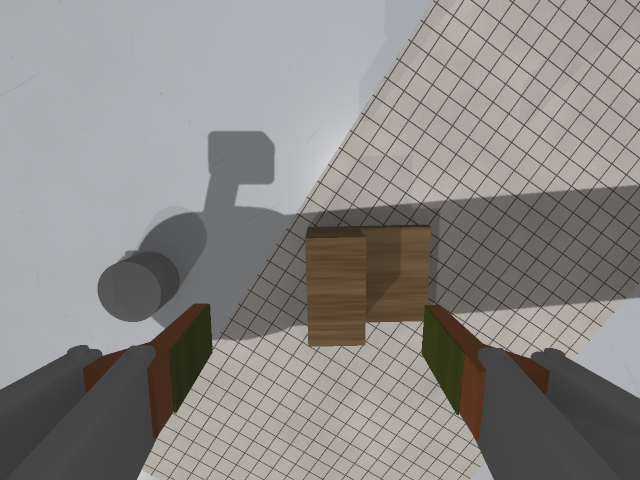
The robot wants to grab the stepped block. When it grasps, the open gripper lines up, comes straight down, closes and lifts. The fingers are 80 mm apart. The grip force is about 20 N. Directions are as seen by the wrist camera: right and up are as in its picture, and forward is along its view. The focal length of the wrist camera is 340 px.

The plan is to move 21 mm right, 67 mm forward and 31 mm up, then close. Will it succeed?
Yes

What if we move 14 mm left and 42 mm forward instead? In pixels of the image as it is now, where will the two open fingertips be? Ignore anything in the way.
(209, 306) and (369, 307)

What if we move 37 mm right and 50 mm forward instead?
(312, 303) and (464, 304)

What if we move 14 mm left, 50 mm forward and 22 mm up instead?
(215, 261) and (367, 262)

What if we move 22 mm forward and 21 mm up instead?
(227, 267) and (407, 268)

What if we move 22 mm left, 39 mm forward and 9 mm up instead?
(190, 289) and (353, 290)

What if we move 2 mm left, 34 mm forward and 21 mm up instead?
(230, 265) and (397, 266)

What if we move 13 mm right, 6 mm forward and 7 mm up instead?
(249, 305) and (451, 306)

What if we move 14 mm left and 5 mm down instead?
(173, 341) and (385, 342)
